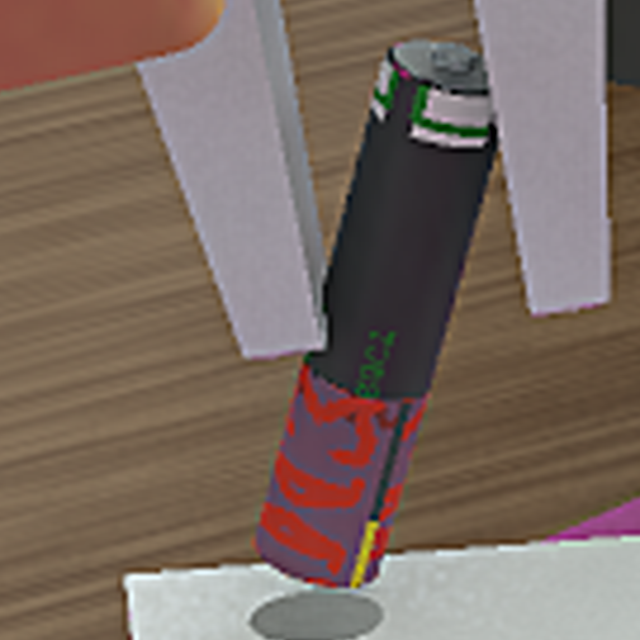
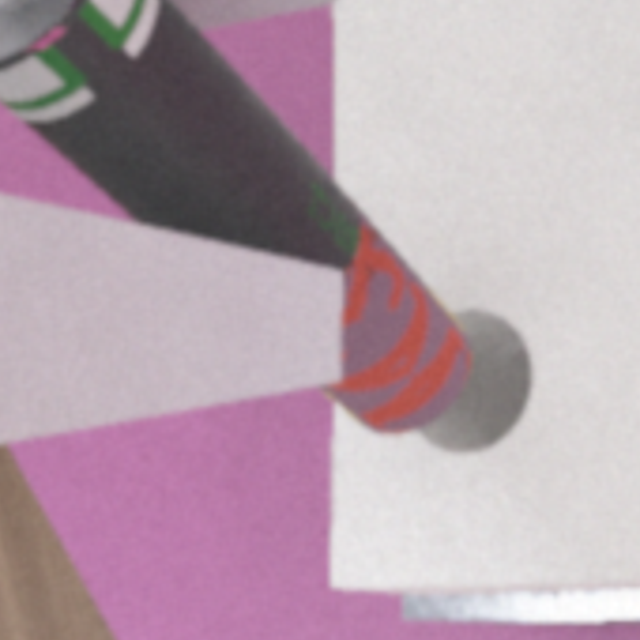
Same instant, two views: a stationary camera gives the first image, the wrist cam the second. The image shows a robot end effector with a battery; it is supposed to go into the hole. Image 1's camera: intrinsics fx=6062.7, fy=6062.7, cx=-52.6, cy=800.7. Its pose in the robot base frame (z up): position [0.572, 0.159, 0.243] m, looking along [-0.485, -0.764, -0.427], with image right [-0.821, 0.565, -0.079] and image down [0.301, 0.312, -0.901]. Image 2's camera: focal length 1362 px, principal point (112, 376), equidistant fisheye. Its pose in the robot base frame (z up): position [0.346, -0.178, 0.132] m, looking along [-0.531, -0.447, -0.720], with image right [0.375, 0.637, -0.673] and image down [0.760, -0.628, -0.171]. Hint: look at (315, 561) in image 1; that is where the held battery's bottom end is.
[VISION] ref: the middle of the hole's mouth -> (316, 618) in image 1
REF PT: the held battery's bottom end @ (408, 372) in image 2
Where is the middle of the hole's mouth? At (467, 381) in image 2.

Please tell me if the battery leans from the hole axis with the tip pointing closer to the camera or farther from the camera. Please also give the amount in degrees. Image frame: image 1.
2 degrees farther
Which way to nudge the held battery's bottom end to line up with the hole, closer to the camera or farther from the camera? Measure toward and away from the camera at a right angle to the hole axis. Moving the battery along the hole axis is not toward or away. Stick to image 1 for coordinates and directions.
Closer
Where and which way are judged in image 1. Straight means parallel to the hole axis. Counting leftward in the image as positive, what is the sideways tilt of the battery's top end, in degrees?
-17°
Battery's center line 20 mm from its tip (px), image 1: (375, 340)
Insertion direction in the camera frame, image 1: [0.08, 0.90, 0.43]
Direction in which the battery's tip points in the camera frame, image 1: [-0.21, 0.86, 0.46]
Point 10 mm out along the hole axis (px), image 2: (399, 356)
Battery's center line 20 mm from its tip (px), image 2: (267, 228)
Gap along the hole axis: 3.8 mm
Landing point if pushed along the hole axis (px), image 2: (433, 381)
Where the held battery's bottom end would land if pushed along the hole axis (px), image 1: (317, 603)
